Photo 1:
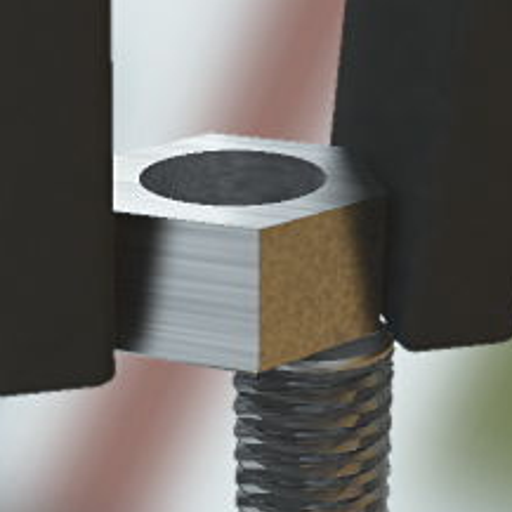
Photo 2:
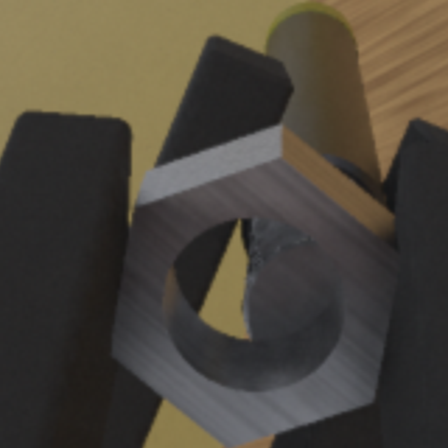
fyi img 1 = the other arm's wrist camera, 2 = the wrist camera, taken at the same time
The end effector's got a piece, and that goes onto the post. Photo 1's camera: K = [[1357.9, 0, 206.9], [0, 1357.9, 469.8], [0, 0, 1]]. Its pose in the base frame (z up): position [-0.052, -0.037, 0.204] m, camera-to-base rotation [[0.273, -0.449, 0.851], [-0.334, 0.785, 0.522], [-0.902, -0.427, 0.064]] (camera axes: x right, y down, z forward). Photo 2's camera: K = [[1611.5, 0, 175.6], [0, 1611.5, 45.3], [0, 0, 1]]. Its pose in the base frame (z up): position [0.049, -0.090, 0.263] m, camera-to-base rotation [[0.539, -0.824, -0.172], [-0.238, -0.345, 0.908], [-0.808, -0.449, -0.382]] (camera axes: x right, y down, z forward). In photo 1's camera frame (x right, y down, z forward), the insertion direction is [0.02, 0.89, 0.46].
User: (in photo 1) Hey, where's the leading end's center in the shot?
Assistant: (232, 313)

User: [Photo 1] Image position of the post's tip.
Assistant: (313, 331)

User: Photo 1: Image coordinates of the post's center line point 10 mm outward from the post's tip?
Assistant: (315, 165)

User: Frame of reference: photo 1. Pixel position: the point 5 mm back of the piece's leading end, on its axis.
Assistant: (232, 234)

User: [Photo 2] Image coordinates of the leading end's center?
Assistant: (257, 260)

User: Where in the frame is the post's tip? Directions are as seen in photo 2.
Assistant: (317, 312)

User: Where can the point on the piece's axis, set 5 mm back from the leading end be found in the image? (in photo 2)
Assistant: (255, 286)

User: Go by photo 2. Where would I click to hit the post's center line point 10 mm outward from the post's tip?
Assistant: (318, 366)

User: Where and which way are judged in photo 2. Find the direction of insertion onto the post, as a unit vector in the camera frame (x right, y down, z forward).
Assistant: [0.08, -0.15, 0.99]

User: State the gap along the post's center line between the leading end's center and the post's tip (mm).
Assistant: 0.4 mm

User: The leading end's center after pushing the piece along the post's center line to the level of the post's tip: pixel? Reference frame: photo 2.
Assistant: (257, 258)

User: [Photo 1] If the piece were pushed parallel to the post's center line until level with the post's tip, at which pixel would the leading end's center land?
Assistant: (232, 320)

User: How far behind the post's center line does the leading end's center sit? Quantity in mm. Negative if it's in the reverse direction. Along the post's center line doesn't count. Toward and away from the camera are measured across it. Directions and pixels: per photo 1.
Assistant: 2.0

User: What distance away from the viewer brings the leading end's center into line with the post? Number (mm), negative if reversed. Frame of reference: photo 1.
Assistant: -2.0

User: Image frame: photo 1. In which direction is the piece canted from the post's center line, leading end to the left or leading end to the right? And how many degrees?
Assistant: left, 1°

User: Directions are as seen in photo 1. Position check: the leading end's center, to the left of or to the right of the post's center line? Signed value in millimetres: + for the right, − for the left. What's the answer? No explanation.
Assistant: -4.8

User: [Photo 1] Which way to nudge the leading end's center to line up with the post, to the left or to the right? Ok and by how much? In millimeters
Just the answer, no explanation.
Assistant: right, 4.8 mm

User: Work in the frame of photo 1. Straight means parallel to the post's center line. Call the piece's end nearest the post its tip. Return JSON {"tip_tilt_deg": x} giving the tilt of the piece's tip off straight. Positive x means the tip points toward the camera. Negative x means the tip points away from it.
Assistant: {"tip_tilt_deg": -2}

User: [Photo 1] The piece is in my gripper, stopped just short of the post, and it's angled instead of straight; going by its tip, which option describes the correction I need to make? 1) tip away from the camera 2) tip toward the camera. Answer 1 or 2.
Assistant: 2

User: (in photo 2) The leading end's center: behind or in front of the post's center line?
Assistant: in front

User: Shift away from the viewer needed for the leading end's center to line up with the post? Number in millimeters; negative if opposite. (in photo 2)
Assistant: 3.4
